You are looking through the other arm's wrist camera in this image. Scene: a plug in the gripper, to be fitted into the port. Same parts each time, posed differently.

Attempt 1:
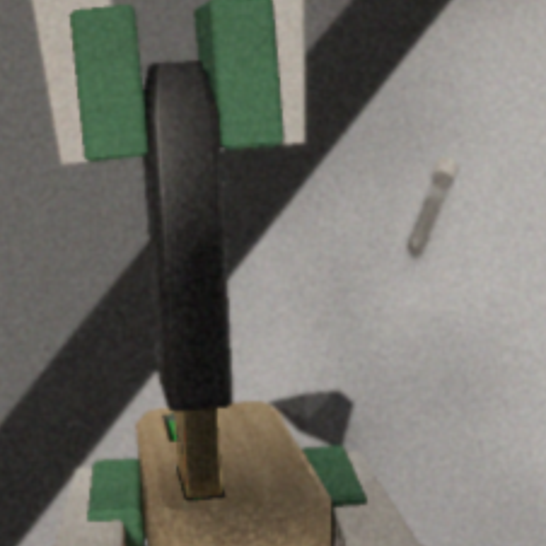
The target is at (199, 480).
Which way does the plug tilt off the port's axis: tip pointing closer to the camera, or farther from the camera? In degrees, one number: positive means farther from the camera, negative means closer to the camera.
0
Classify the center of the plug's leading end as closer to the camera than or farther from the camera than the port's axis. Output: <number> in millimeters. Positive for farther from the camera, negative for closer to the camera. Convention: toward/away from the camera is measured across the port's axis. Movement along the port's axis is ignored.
0
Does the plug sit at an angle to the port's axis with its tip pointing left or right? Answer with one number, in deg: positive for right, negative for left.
0
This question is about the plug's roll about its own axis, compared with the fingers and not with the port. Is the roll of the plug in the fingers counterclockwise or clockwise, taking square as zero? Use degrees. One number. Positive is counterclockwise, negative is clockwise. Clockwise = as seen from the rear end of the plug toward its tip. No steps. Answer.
0
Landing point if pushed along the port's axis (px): (199, 480)
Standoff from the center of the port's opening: 0 mm

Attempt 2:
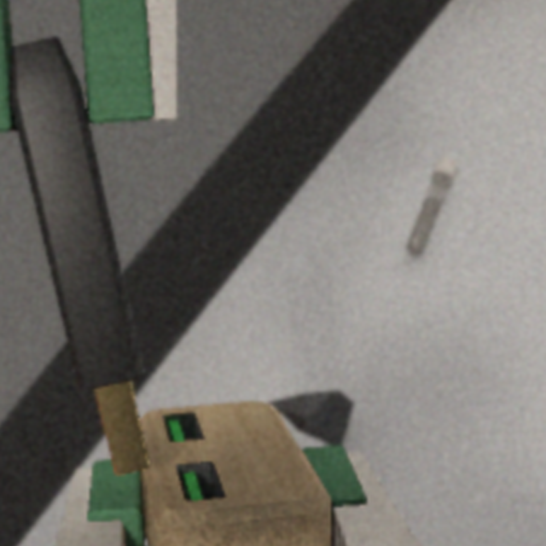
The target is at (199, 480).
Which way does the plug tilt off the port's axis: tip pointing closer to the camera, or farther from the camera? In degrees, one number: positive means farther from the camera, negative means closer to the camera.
0
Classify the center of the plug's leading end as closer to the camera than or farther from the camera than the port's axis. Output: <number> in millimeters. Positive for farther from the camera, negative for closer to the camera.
-1
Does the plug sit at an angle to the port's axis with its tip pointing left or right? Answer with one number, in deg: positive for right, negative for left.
8
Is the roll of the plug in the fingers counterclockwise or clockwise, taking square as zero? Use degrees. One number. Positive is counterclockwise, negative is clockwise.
0
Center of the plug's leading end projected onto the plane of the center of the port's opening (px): (132, 486)
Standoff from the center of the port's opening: 4 mm

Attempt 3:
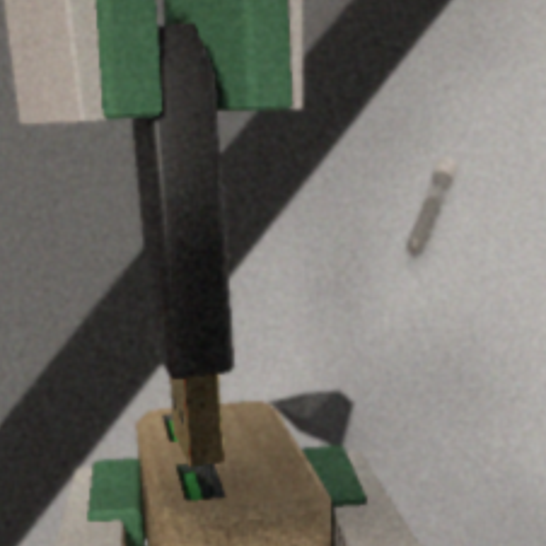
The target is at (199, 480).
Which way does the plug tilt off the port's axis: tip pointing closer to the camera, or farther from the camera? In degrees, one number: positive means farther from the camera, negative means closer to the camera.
1
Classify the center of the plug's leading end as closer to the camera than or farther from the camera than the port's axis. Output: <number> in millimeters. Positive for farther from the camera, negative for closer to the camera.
0
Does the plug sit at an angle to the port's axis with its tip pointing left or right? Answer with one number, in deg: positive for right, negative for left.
1
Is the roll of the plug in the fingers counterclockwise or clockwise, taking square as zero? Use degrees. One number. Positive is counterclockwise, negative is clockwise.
-28
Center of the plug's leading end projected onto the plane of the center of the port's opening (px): (200, 480)
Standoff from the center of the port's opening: 4 mm

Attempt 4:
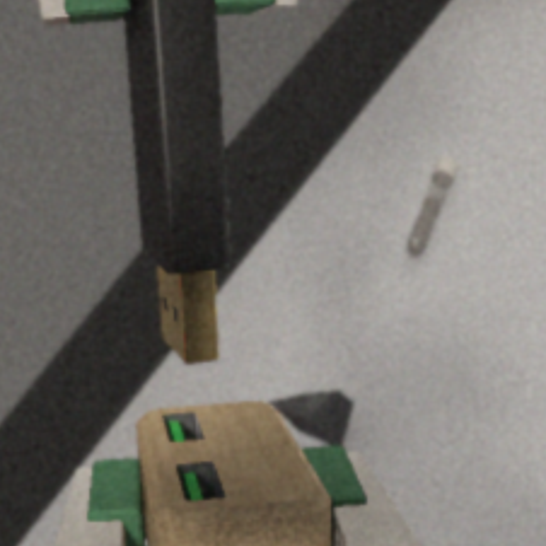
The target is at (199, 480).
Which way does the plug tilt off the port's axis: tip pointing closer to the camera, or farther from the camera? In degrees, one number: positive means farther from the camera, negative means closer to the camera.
3
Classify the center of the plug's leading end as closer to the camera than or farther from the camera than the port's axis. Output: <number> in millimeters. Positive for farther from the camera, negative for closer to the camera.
4
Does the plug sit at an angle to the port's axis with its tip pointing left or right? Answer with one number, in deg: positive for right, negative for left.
0
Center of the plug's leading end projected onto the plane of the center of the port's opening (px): (196, 469)
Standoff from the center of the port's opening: 17 mm

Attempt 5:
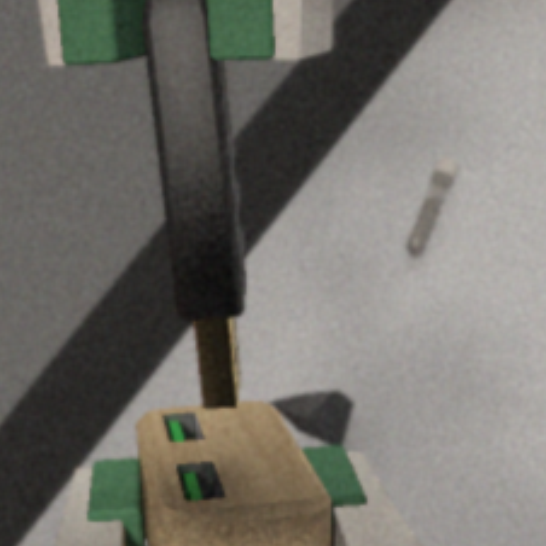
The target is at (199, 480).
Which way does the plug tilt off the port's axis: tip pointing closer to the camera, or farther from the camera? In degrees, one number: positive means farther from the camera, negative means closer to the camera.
4
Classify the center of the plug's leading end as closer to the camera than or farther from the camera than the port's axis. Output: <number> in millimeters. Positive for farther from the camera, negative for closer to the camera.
2
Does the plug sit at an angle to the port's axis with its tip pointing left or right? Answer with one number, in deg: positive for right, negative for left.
3
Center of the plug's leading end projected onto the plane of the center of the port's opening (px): (226, 473)
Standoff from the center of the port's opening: 11 mm
